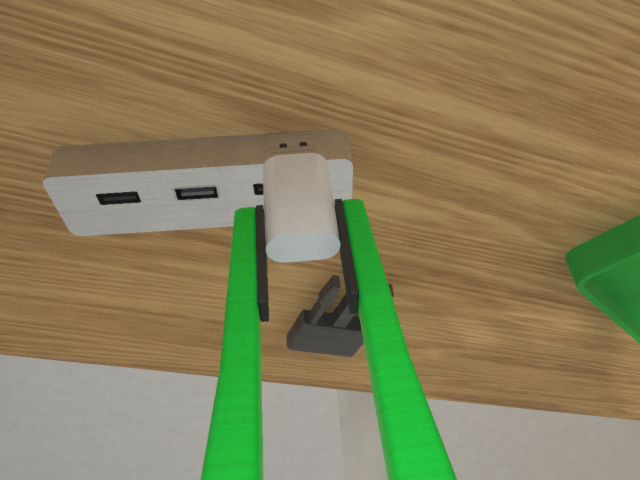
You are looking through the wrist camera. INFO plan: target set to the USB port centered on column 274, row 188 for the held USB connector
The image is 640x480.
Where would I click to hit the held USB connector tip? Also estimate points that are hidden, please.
(292, 139)
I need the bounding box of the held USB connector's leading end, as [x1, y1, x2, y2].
[269, 130, 314, 147]
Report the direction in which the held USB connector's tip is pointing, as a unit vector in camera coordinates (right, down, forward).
[-0.09, -0.70, 0.70]
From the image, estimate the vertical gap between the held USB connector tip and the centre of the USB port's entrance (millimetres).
1
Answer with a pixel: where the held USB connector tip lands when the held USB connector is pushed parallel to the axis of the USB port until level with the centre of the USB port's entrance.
(292, 136)
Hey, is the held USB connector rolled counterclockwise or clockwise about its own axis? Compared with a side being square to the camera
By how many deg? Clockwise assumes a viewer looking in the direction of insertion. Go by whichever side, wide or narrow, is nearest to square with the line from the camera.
1.3° clockwise
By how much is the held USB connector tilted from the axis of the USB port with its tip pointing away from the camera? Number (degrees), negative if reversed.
5.7
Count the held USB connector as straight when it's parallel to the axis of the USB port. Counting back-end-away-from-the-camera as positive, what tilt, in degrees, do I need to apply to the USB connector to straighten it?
5.7 degrees
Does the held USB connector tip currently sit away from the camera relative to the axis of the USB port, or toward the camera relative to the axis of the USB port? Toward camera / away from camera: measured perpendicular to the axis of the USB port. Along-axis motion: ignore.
Toward
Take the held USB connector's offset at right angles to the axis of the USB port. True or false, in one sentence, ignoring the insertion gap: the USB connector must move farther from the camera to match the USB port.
True, it must move farther from the camera.
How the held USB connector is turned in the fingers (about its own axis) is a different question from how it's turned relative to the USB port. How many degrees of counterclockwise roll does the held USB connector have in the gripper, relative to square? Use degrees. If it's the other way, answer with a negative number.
0.0
